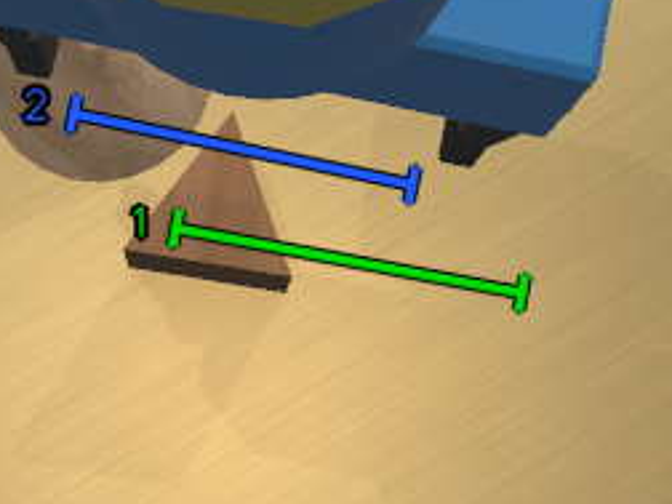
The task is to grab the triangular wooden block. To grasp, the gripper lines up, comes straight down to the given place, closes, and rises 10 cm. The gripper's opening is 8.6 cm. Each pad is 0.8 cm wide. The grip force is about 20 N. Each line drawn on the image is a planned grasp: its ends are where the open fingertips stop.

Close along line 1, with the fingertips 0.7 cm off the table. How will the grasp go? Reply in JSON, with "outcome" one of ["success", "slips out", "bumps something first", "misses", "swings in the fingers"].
{"outcome": "bumps something first"}
